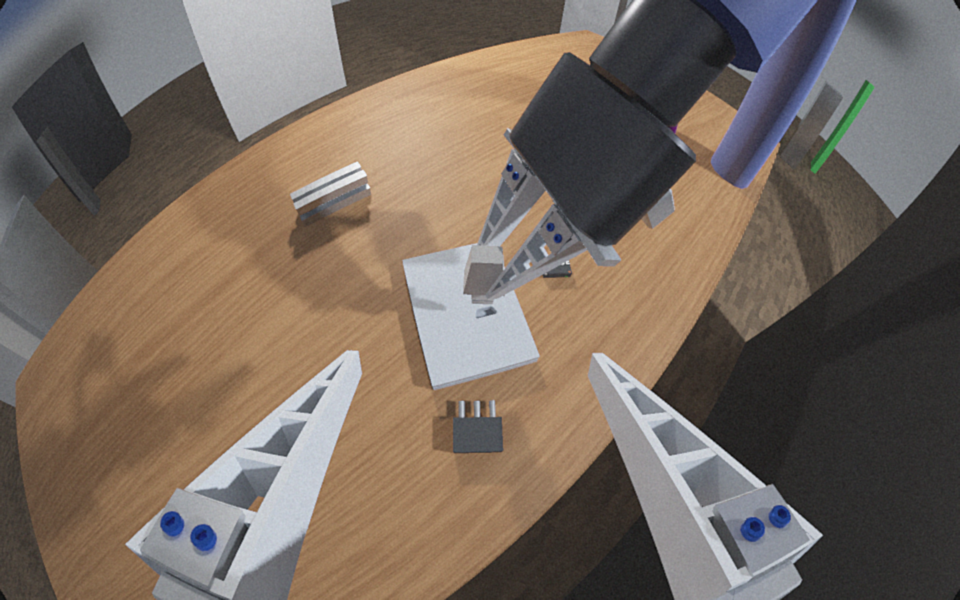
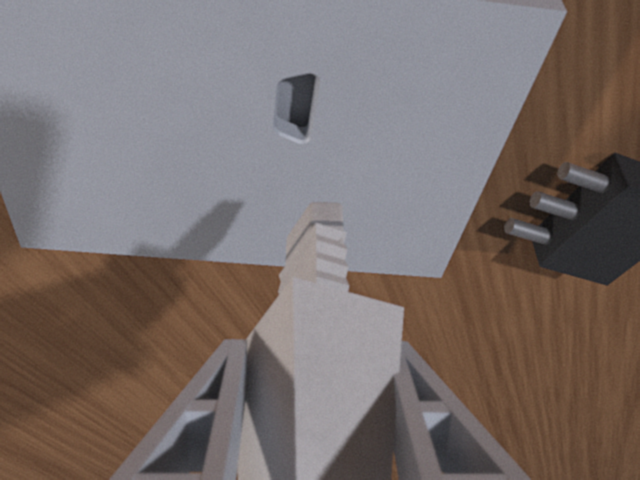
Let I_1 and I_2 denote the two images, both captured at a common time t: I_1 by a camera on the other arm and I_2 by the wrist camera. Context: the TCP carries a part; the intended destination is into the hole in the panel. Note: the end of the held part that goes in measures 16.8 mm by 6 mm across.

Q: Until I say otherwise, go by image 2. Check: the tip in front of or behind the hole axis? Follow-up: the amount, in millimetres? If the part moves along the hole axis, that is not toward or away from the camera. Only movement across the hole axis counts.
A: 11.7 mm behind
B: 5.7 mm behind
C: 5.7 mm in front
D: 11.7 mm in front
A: B
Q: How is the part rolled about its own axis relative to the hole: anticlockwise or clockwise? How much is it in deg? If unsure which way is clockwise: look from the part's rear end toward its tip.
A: clockwise, 18 degrees
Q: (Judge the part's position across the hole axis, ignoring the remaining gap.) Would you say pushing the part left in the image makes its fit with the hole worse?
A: No
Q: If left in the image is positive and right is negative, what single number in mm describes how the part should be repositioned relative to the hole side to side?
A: +3.7 mm
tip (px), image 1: (482, 300)
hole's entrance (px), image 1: (485, 311)
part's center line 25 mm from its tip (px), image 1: (484, 283)
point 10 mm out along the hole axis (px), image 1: (485, 306)
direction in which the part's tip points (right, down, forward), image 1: [-0.04, 0.48, 0.88]
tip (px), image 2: (311, 224)
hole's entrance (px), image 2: (295, 109)
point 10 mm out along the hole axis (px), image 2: (294, 138)
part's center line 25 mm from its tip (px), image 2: (311, 329)
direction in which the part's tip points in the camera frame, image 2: [-0.01, -0.77, 0.64]
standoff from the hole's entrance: 29.5 mm
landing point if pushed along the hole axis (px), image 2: (311, 129)
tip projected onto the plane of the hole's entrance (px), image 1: (480, 317)
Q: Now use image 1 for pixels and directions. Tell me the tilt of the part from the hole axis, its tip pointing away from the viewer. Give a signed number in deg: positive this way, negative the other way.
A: 0
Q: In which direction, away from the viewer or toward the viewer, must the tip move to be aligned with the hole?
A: away
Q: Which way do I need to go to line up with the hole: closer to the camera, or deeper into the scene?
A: Deeper into the scene.
